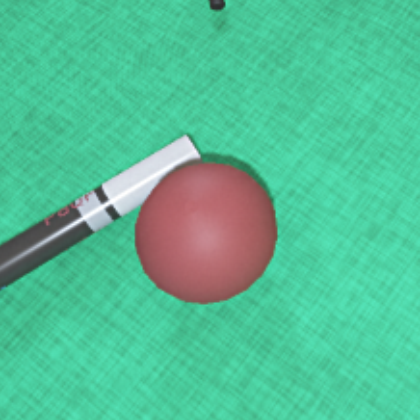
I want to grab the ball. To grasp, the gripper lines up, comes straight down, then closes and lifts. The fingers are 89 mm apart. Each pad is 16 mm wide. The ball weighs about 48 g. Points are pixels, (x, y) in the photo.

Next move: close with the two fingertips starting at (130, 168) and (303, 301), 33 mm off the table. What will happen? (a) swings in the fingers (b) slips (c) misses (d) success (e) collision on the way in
d
